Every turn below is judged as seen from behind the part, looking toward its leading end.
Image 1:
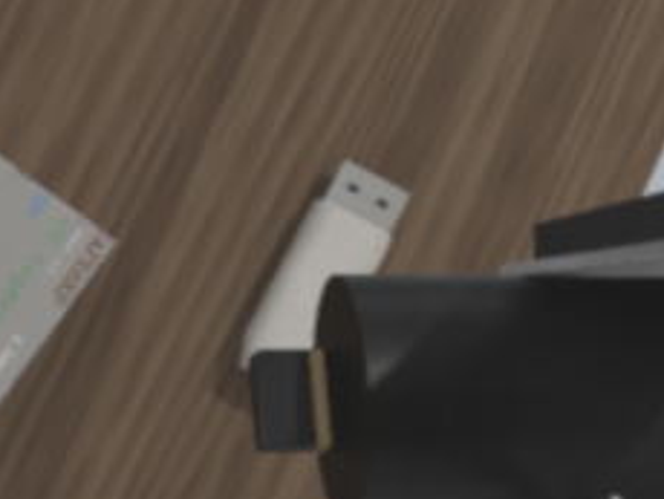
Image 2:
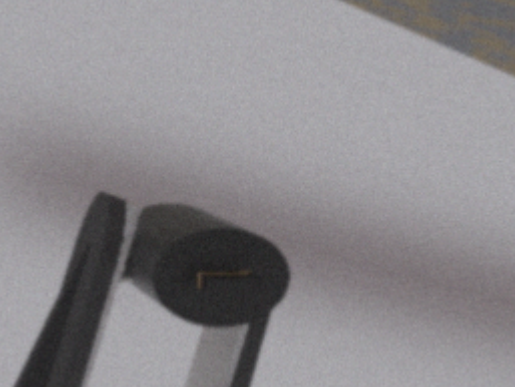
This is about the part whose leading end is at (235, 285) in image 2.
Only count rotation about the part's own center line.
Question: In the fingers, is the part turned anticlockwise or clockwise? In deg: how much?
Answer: clockwise, 16°
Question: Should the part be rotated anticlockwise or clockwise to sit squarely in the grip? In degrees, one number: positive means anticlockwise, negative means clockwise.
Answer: +16
